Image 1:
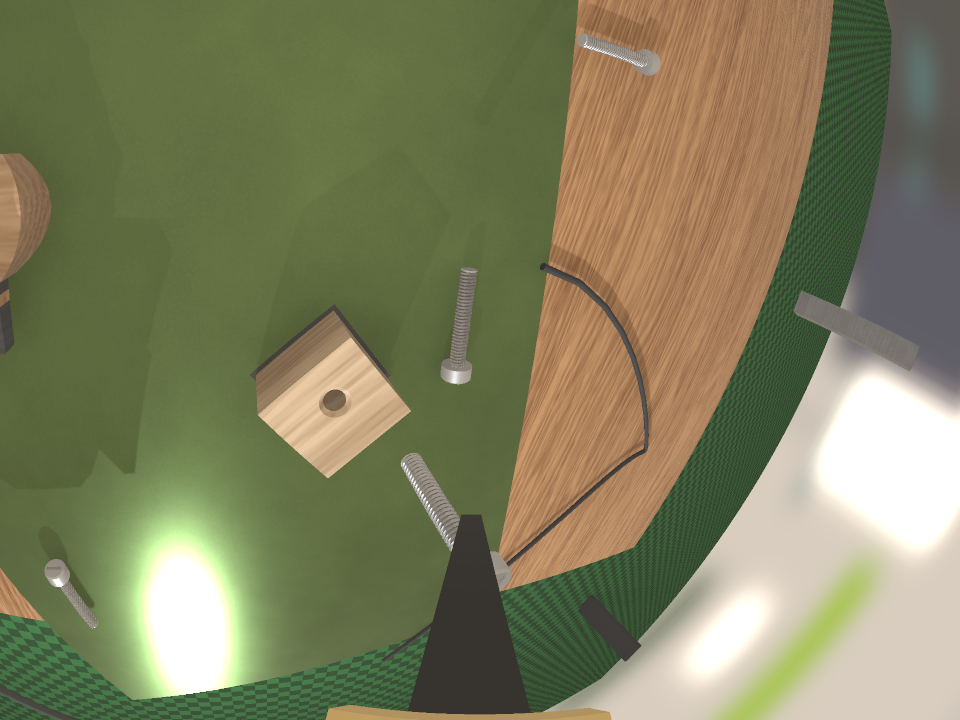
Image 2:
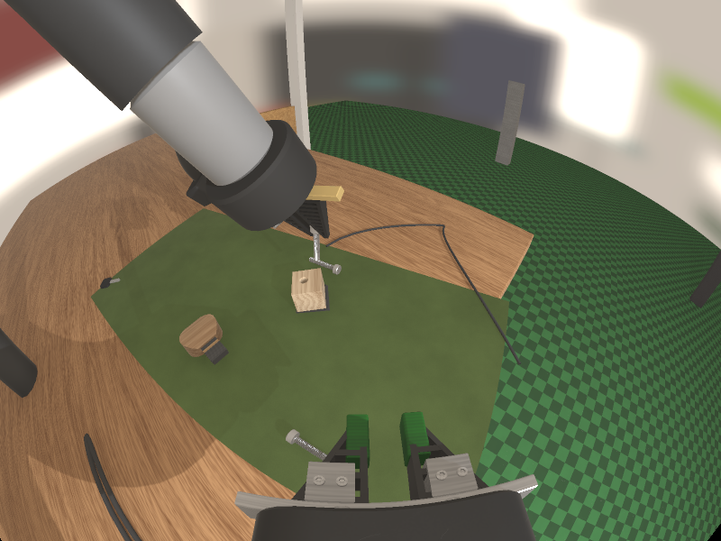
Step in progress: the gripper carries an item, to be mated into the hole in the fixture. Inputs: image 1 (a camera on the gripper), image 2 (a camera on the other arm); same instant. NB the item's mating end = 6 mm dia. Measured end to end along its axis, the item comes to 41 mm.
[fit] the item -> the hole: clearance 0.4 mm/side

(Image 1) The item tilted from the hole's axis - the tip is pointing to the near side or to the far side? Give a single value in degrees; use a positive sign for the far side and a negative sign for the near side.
-8

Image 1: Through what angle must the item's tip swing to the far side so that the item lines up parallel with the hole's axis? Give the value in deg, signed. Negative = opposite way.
8

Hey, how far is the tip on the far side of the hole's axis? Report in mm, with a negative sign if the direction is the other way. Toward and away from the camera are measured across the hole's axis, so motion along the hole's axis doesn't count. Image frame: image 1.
15.4
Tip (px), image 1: [410, 460]
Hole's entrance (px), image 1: [335, 402]
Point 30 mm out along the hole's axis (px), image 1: [362, 464]
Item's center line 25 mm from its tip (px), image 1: [453, 531]
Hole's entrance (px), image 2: [303, 280]
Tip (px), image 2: [317, 259]
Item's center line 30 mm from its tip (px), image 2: [316, 235]
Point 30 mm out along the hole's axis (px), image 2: [297, 257]
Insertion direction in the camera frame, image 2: [0.08, 0.75, 0.65]
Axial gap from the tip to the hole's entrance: 18.5 mm
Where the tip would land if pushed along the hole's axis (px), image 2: [320, 273]
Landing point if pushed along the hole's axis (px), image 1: [389, 426]

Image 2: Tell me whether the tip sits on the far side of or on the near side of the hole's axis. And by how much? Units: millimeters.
Far side, 3.9 mm

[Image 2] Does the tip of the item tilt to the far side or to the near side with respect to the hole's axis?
Far side

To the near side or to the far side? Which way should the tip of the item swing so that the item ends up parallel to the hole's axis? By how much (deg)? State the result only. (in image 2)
Near side, 4 deg
